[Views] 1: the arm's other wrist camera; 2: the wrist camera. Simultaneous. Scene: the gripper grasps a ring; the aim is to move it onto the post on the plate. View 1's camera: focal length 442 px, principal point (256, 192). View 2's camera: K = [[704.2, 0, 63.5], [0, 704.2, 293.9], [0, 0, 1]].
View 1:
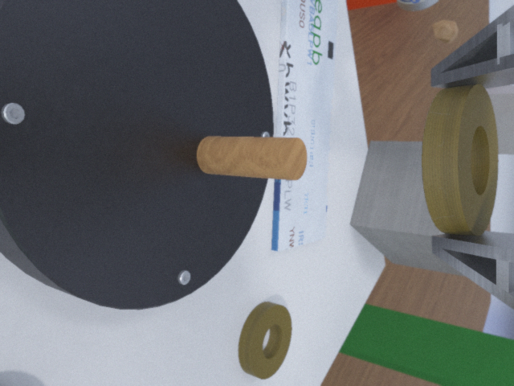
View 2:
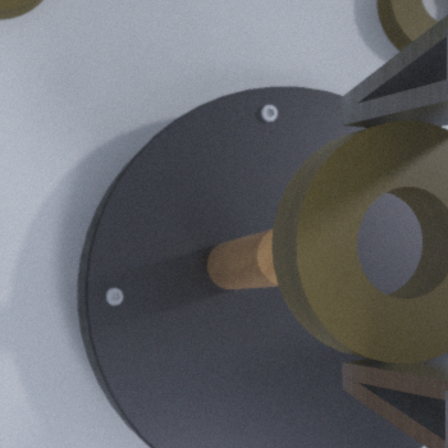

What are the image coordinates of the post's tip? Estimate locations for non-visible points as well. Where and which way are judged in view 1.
(296, 159)

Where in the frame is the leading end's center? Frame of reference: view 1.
(447, 161)

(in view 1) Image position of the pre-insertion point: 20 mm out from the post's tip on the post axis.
(358, 161)

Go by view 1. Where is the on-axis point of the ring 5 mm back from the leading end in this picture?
(468, 160)

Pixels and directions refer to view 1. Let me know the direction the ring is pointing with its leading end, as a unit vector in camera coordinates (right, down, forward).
[-0.76, -0.02, 0.65]

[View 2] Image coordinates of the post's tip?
(285, 256)

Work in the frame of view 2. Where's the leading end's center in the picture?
(375, 244)

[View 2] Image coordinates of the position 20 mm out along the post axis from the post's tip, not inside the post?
(329, 248)

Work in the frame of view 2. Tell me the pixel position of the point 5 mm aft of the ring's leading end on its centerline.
(396, 243)

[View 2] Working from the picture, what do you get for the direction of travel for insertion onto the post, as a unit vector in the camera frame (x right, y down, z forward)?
[-0.11, 0.02, 0.99]

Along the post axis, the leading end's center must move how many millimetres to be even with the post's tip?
42.6 mm

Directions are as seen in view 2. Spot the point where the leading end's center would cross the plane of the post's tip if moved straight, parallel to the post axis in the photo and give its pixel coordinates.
(270, 261)

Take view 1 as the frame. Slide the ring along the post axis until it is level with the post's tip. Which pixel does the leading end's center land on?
(302, 155)

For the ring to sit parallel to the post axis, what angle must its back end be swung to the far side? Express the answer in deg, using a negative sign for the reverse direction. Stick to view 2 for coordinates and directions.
-4

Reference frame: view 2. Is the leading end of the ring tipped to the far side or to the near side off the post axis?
Near side

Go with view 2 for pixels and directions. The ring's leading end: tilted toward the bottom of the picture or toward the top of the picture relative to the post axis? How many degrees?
5 degrees up

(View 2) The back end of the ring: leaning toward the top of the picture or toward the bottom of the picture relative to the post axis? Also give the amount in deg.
5 degrees down

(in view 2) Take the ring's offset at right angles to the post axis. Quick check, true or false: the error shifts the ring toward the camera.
True

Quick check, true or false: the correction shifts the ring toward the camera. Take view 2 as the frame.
False

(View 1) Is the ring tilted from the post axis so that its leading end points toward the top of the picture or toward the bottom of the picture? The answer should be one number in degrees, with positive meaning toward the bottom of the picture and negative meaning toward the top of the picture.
+4

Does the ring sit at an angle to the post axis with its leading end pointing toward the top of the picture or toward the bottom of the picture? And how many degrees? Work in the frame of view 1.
4 degrees down
